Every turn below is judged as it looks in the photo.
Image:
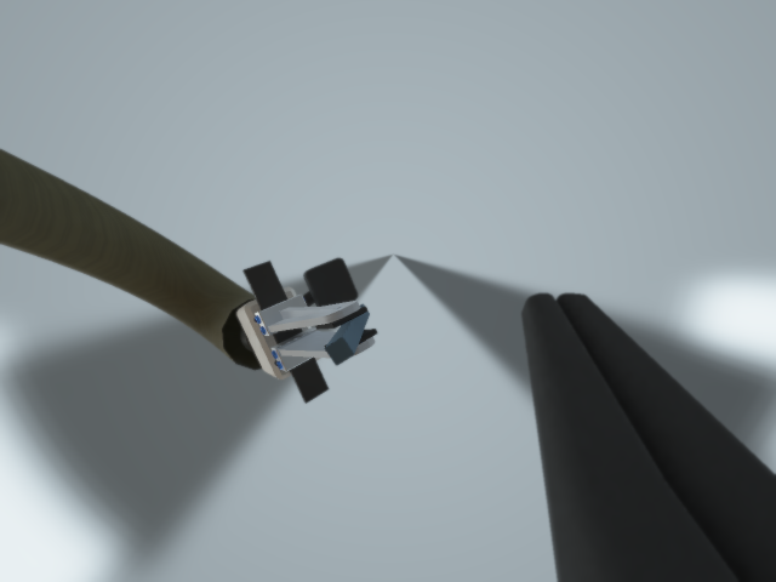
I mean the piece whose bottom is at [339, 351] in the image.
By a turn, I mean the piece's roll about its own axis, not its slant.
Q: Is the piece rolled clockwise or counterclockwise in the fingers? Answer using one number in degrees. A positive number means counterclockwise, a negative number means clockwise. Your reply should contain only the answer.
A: +10
